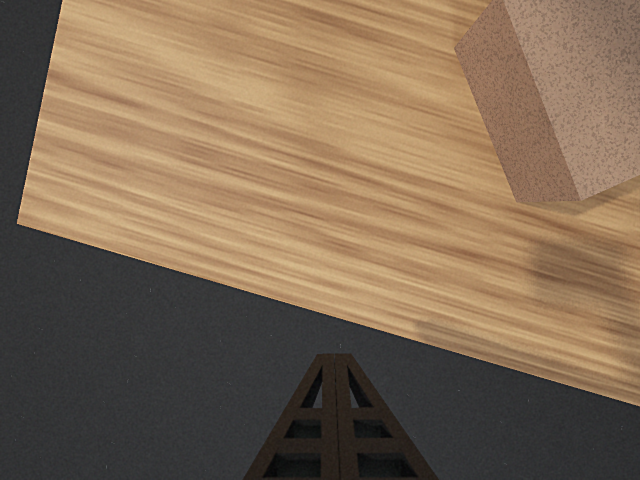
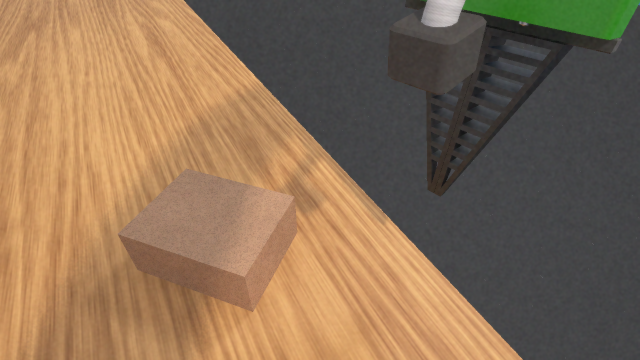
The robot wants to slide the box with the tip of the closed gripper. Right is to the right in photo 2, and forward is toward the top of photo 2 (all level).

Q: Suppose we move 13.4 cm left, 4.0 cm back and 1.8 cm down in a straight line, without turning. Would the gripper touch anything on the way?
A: No
